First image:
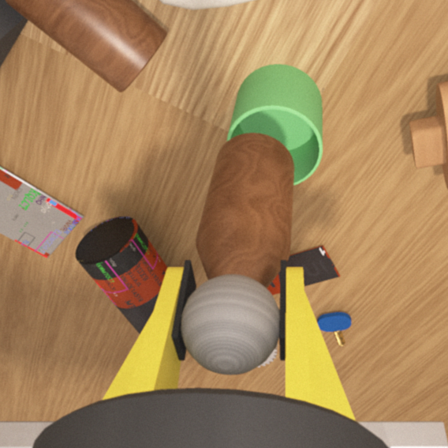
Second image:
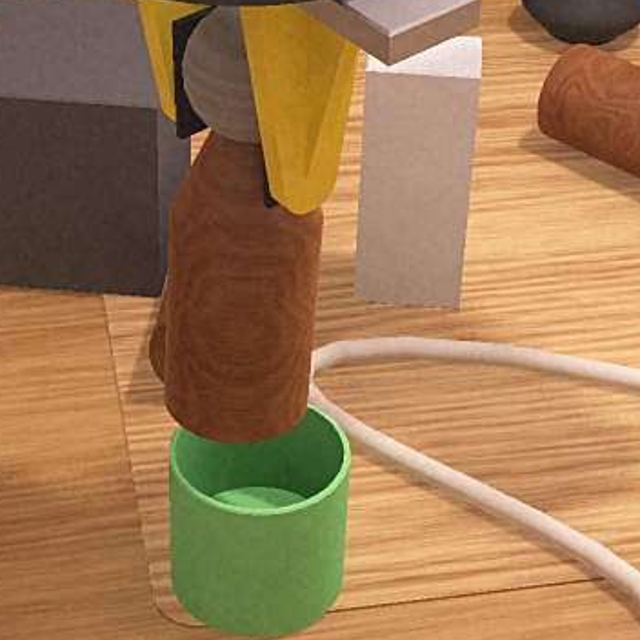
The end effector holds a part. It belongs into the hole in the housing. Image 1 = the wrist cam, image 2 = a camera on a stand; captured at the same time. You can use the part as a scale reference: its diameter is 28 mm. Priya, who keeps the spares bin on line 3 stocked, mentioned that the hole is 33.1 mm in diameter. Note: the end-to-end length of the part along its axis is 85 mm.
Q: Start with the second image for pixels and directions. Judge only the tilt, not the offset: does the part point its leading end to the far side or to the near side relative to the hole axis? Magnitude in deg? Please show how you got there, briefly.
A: If it were straight, the part would be seen about 50° from end-on
It's seen about 51° from end-on
Its back end leans 51 - 50 = 1° to the far side, so its leading end points to the near side
Answer: 1° to the near side

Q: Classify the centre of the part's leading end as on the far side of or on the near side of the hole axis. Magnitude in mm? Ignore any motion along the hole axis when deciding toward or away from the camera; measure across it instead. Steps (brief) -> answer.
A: The second image: leading end at [236, 399], hole at [259, 450]
The first image: leading end at [255, 167], hole at [274, 150]
Let g be the gap along the axis, d the offset away from the second image's camera, and s the offset to the right in the second image
s ≈ -4.7 mm
In the second image it looks 9.8 mm out along the axis: 0.75 g + 0.66 d + 0.01 s = 9.8
In the first image it looks 6.7 mm out along the axis: 0.55 g - 0.43 d - 0.71 s = 6.7
Solving: g = 9.4 mm, d = 4.2 mm
Answer: 4.2 mm to the far side

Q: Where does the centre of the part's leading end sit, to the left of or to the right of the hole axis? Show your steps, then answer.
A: Leading end at [236, 399], hole at [259, 450]
Gap along the axis ≈ 9.3 mm
Pushed straight in, it lands at [235, 435]
Its miss has a component of 24.2 px left
Scale that way ≈ 5.11 px/mm
Offset = 24.2 / 5.11 = 4.7 mm
Answer: Left

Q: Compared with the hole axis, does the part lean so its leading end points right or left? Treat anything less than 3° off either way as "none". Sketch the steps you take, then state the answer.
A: Leading end at [236, 399]
50 mm back along its center line: [248, 179]
If it were straight, that would be at [238, 182]
The difference has a component of 10.5 px right
At about 5.6 px/mm, that's 10.5 / 5.6 = 1.9 mm
Its back end leans asin(1.9 / 50) = 2° that way, so its leading end points left
Answer: none

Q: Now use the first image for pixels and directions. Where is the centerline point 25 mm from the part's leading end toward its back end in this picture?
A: [248, 210]

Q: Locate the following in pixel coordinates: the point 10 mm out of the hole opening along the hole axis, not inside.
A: [272, 166]

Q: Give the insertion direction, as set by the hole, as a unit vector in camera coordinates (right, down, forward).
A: [0.04, -0.70, 0.71]

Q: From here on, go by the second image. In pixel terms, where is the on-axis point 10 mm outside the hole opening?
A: [260, 410]

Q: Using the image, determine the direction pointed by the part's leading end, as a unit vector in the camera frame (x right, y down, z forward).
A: [-0.07, 0.83, 0.55]

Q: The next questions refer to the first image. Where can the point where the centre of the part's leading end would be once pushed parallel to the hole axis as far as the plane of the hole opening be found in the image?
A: [257, 152]

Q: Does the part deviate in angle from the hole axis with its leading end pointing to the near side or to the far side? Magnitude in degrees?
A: 2° to the far side

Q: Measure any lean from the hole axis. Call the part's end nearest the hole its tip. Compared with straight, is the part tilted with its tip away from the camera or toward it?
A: It's tilted with its tip away from the camera.

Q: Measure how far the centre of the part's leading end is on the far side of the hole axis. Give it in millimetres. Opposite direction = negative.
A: +2.0

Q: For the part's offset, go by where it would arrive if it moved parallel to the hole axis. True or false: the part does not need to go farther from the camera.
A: True
